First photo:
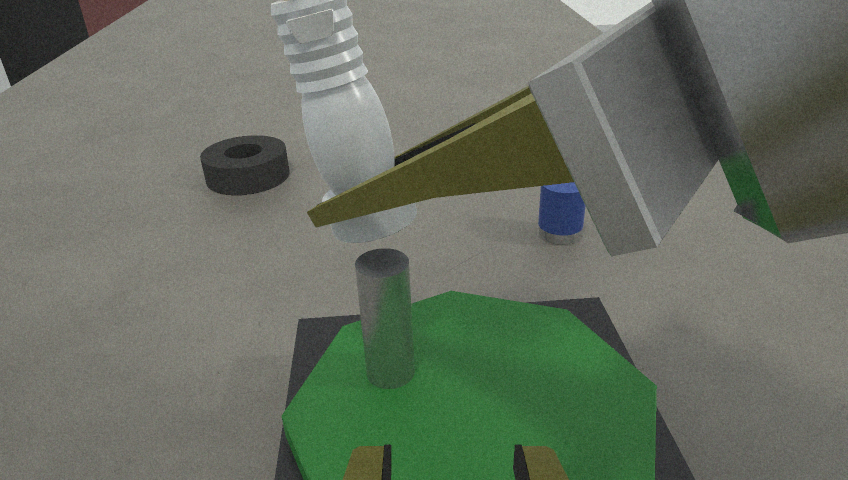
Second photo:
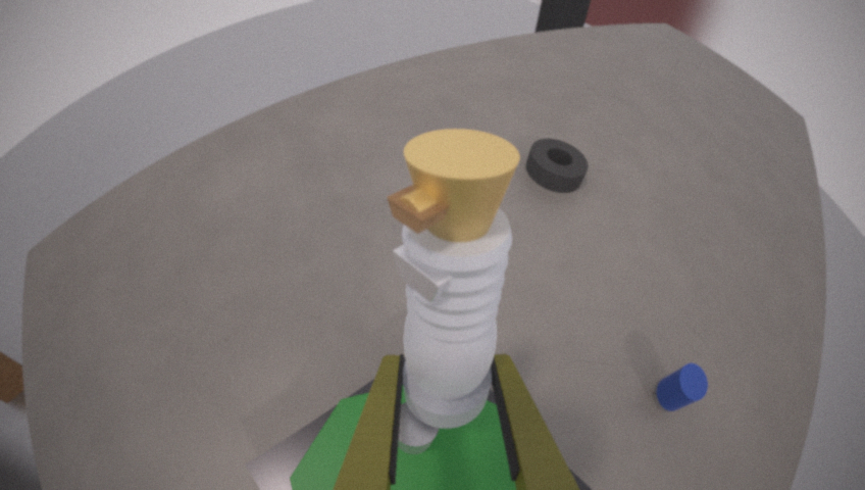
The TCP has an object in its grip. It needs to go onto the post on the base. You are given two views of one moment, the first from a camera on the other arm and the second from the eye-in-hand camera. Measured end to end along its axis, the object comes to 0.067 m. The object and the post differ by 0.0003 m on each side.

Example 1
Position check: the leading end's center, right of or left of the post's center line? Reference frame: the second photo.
Right
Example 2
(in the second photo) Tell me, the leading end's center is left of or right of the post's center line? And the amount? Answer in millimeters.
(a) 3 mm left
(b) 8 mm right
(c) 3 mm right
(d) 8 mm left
b
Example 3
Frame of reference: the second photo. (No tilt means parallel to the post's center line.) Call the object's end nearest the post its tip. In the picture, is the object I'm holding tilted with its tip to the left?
No
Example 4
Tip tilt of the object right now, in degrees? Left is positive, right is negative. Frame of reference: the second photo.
-3°
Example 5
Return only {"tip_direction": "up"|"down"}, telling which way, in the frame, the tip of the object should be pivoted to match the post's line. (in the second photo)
{"tip_direction": "up"}
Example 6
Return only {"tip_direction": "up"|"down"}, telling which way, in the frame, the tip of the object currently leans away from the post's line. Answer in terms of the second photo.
{"tip_direction": "down"}
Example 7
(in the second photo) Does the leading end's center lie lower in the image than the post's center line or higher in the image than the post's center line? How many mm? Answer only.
Higher, 8 mm
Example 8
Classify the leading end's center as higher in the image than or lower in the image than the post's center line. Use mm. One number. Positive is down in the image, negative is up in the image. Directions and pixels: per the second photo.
-8
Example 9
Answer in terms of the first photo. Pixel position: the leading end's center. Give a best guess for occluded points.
[375, 222]
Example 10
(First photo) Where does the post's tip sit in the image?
[382, 262]
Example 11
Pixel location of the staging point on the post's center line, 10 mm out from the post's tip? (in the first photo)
[379, 226]
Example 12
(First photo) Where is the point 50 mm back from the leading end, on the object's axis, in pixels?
[314, 20]
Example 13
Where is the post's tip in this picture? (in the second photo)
[415, 423]
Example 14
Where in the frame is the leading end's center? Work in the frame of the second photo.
[445, 390]
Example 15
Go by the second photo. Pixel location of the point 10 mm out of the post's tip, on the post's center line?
[416, 417]
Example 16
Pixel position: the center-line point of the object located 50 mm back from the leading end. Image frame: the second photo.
[456, 249]
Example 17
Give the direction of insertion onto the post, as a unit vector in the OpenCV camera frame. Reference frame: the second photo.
[-0.06, 0.61, 0.79]
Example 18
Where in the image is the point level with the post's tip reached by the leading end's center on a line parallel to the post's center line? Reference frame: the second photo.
[444, 395]
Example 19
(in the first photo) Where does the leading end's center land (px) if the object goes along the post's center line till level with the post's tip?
[376, 238]
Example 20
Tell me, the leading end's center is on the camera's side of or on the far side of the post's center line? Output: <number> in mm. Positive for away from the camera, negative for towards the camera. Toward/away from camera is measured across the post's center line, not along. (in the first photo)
+11
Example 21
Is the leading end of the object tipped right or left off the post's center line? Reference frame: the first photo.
Right
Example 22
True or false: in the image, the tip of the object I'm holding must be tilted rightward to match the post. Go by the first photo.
False
